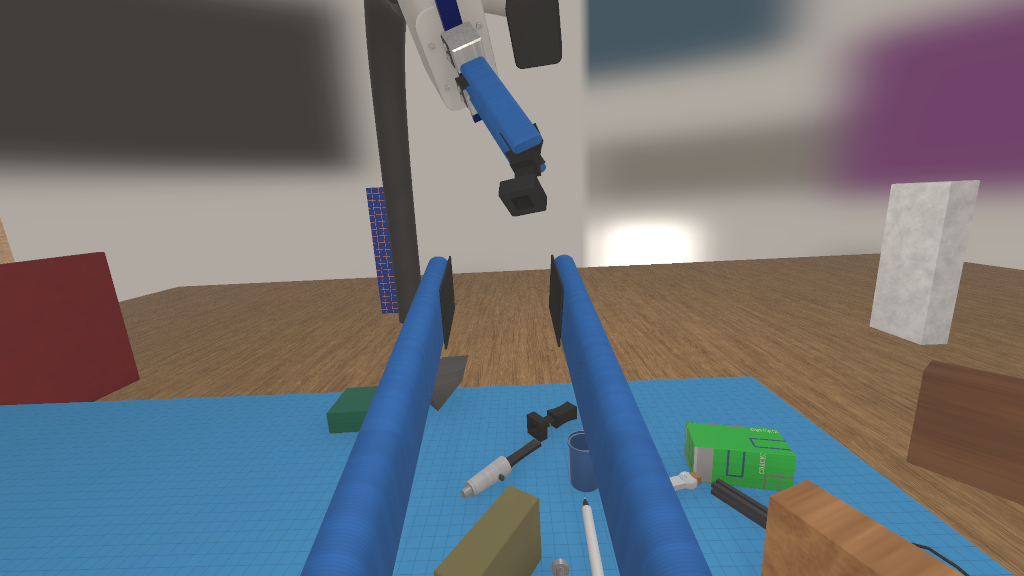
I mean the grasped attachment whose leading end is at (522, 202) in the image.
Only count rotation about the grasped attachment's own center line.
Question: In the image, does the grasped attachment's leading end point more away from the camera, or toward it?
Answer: Toward
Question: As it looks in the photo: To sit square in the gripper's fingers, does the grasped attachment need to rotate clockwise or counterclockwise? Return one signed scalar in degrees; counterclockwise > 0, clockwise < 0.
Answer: -13
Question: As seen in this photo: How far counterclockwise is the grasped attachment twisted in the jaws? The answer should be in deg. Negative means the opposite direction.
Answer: 13
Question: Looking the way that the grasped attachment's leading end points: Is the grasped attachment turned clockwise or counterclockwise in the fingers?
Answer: Clockwise
